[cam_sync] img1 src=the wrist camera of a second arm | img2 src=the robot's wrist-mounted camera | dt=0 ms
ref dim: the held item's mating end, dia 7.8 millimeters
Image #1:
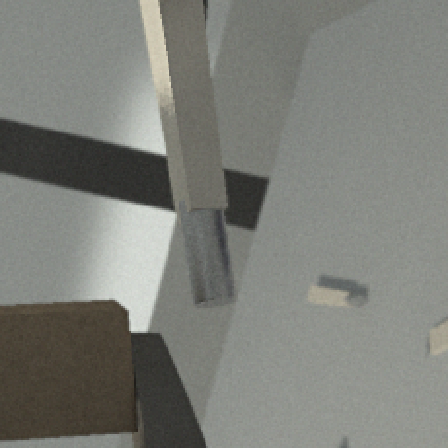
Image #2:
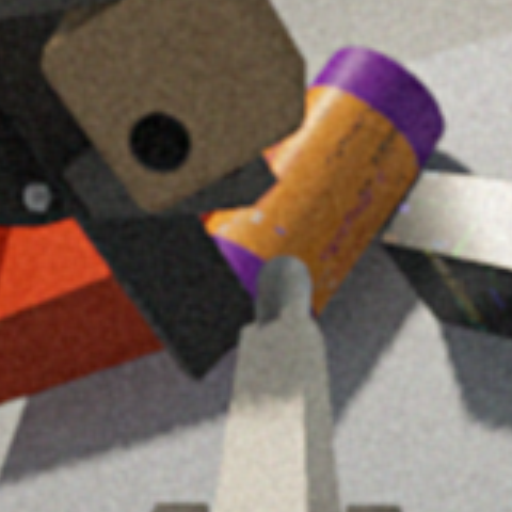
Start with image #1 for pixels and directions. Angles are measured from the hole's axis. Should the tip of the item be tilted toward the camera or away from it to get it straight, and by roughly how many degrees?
Away from the camera, 2°
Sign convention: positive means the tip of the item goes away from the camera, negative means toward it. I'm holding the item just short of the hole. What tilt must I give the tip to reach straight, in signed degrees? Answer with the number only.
2
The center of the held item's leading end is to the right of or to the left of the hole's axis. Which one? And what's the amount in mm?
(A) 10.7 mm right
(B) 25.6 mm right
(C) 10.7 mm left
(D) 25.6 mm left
B
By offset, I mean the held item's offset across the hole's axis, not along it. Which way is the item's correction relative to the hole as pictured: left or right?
Left
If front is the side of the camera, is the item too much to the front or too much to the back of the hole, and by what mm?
Too much to the back, 9.8 mm.
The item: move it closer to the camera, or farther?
Closer
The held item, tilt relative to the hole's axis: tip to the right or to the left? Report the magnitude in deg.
Right, 2 deg
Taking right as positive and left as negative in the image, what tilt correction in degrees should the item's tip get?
-2°
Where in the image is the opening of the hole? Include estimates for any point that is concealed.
x=66, y=308
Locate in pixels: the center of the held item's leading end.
x=215, y=303
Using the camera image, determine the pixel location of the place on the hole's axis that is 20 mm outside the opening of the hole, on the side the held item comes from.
x=58, y=197
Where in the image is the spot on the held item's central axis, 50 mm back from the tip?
x=178, y=53
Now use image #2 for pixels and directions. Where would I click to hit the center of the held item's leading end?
x=283, y=278
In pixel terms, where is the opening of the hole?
x=160, y=143
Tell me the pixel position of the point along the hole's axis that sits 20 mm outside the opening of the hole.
x=142, y=207
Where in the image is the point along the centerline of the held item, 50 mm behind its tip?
x=279, y=477
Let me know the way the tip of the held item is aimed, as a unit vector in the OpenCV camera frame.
[0.03, -0.58, 0.81]
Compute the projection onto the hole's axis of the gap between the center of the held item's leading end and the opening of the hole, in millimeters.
0.3 mm
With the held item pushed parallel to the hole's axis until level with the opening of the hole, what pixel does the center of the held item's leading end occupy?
x=283, y=277
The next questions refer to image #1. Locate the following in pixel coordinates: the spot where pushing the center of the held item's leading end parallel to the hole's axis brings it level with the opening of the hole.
x=215, y=304
